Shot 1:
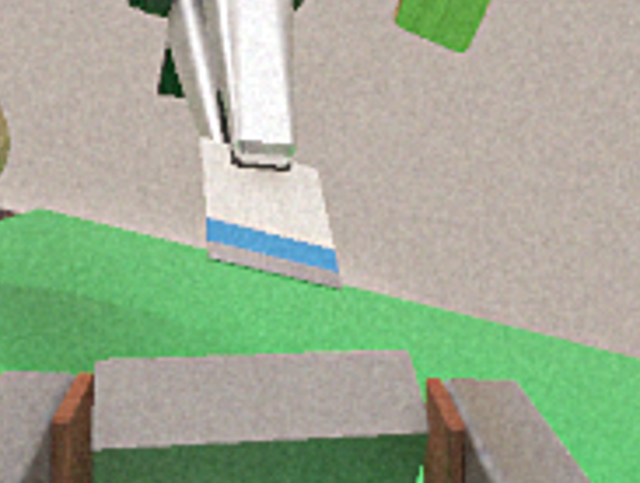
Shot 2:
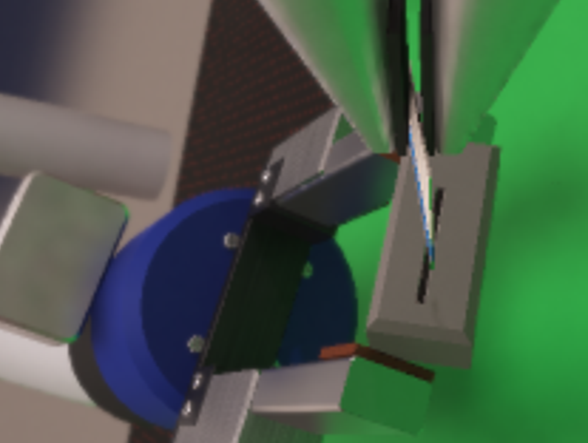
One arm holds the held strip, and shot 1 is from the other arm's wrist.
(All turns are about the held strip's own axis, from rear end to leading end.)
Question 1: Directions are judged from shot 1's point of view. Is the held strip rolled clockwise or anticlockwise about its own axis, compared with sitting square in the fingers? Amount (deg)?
clockwise, 11°
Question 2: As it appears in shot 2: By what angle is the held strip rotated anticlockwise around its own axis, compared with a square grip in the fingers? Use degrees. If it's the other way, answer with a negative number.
11
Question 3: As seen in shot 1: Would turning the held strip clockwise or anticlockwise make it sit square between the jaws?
anticlockwise
